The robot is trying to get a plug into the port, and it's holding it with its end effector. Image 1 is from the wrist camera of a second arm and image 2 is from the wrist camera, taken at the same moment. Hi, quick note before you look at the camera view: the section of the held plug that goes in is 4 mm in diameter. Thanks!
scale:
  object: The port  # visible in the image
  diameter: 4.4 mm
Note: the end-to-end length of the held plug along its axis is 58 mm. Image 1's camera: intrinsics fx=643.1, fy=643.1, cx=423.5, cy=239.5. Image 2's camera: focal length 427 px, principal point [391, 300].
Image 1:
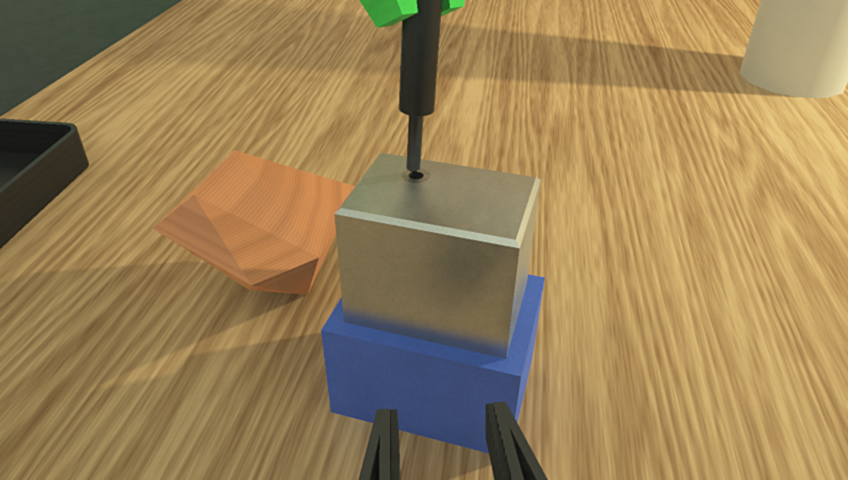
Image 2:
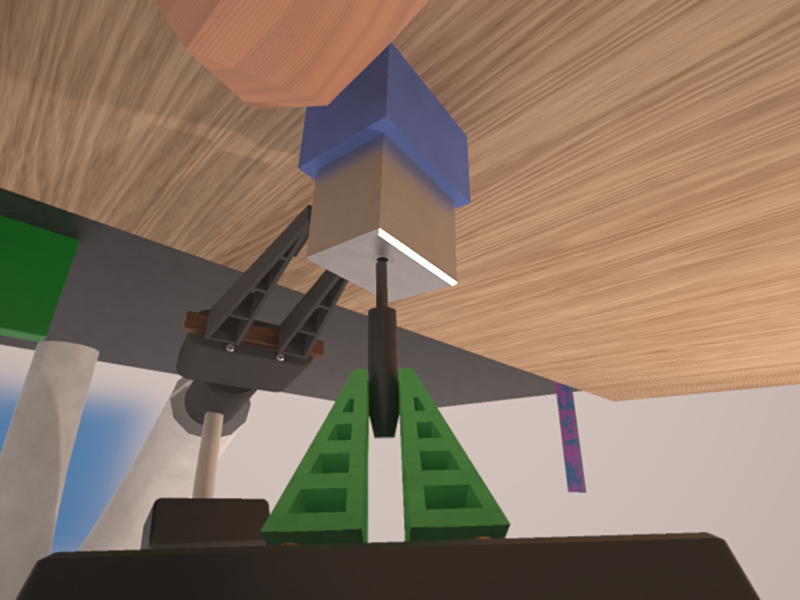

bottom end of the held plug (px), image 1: [413, 169]
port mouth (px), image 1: [416, 175]
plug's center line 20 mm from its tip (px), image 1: [416, 101]
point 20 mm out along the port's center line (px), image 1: [416, 109]
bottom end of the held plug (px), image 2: [381, 262]
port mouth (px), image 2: [382, 259]
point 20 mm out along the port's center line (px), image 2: [380, 313]
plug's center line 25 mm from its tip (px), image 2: [382, 332]
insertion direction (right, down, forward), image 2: [0.03, -0.92, 0.38]
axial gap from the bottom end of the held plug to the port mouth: 1.6 mm
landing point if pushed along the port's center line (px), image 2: [381, 258]
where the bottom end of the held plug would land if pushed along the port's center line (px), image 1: [413, 174]

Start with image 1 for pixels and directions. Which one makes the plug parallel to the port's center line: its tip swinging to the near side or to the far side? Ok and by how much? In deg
1° to the far side

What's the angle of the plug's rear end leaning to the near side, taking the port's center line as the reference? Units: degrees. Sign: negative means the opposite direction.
-1

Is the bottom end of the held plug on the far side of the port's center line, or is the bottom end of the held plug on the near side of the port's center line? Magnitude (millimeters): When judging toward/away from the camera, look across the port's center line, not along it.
0.6 mm to the far side

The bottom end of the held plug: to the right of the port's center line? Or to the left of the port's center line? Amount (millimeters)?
0.8 mm left

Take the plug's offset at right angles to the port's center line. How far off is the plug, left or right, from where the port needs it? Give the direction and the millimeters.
0.8 mm left

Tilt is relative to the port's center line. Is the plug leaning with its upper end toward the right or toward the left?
Its upper end is leaning toward the right.
